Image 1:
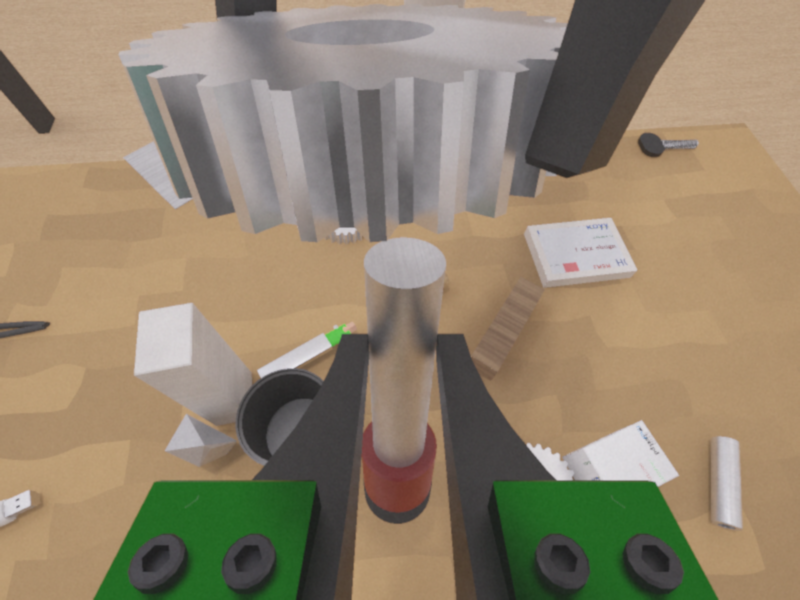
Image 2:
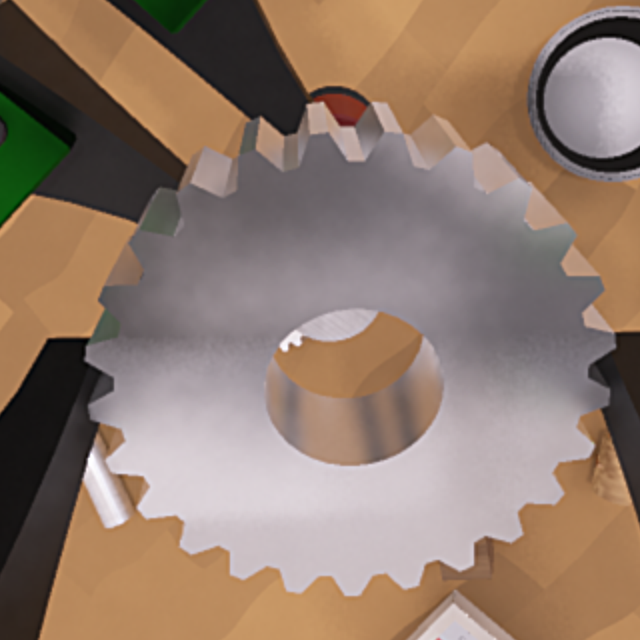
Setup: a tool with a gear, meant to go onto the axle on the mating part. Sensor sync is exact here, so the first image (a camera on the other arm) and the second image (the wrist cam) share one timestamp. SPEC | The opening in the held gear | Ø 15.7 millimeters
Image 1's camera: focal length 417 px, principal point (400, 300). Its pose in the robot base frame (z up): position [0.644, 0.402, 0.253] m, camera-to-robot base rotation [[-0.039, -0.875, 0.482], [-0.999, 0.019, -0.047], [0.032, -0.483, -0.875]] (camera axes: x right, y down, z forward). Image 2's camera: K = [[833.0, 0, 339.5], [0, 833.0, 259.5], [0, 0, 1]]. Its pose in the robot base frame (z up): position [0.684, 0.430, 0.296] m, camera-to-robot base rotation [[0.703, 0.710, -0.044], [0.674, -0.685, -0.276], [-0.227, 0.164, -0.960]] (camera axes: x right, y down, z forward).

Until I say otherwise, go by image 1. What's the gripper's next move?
Swing the gear's tail end 2° right and 2° closer to the camera, pivoting on its leading end. Move the gear 5.2 mm right and 2.3 mm farther from the camera. Then slide it straight on.
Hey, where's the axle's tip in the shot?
(405, 261)
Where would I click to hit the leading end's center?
(368, 140)
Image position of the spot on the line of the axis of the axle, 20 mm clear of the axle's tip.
(409, 138)
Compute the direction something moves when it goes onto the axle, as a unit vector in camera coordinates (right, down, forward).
[-0.02, 0.73, 0.69]
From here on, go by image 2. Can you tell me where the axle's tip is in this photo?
(329, 293)
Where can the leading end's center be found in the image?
(346, 330)
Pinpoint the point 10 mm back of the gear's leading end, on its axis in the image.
(353, 381)
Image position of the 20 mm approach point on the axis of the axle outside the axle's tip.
(326, 373)
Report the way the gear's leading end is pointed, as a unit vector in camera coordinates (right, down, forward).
[-0.05, -0.37, 0.93]
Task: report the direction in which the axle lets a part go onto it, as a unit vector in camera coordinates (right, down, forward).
[0.00, -0.37, 0.93]
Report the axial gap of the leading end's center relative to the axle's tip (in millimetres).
20.6 mm
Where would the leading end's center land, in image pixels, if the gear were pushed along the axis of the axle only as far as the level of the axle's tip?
(345, 254)
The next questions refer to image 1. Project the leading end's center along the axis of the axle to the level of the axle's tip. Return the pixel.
(372, 270)
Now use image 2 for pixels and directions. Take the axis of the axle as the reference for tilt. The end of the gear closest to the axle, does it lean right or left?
It leans left.
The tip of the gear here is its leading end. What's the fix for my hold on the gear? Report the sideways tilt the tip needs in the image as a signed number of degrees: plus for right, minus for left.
3°
